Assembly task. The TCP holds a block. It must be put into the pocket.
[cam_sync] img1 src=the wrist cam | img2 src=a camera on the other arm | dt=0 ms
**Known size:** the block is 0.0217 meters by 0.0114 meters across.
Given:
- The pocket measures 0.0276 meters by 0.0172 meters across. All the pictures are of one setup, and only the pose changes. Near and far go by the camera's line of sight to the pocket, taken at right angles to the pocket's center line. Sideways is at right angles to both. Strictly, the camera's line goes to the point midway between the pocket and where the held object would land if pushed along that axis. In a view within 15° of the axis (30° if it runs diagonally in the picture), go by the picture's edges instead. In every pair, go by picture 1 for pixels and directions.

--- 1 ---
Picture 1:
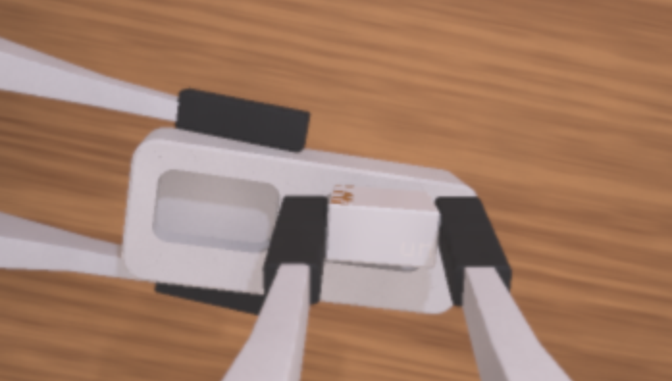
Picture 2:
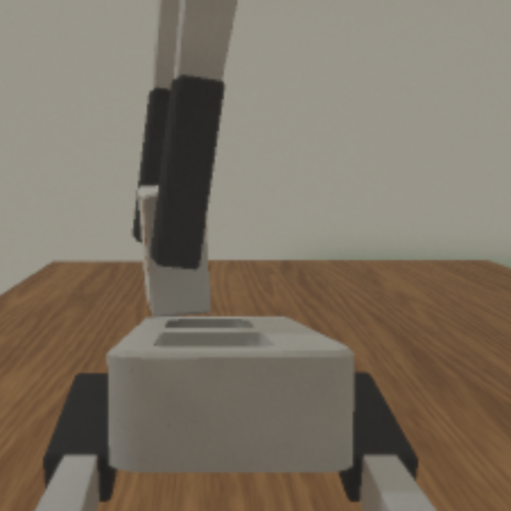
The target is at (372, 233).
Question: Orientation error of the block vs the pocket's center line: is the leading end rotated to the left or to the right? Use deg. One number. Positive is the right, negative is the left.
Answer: 6

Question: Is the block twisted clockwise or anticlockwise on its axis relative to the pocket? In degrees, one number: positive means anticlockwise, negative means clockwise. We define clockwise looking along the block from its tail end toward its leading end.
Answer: 6

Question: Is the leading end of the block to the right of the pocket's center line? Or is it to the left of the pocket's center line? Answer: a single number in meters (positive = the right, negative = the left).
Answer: 0.0038

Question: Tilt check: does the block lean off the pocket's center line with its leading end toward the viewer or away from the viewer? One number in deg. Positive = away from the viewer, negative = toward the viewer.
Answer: 9

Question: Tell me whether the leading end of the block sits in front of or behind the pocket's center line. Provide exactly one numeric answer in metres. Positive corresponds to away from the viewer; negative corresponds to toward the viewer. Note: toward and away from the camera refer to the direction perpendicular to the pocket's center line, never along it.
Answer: -0.0052

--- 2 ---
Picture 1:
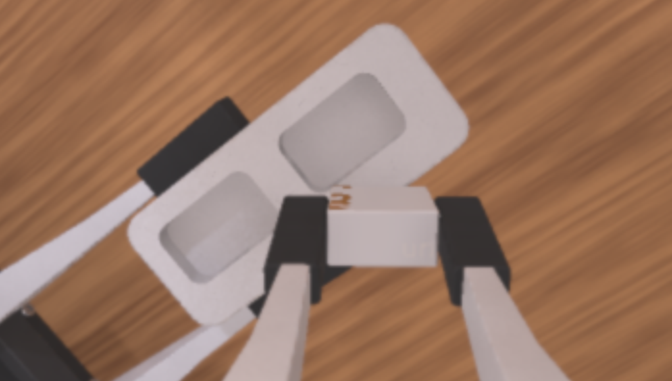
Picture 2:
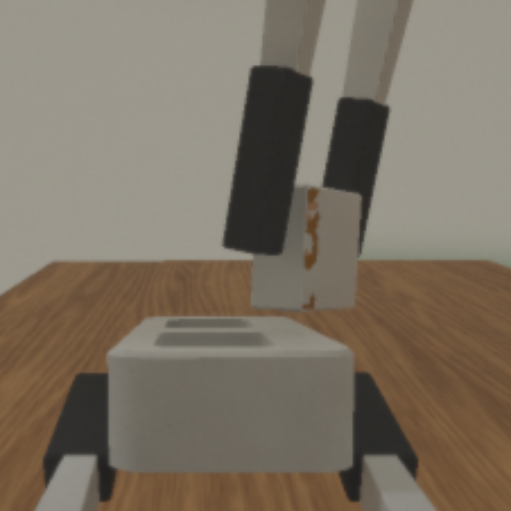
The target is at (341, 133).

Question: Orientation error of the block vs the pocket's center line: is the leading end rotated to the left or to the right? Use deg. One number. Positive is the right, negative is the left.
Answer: -1

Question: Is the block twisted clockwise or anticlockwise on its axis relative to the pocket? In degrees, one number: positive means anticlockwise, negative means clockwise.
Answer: -38

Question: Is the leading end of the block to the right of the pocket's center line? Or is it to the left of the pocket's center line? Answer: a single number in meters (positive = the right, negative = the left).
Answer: 0.0085

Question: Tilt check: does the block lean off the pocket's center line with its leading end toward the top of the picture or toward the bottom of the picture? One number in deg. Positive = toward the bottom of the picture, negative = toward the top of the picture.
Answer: -2

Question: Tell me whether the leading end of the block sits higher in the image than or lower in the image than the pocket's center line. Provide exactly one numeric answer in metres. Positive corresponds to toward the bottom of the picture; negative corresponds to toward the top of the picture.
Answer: 0.0171
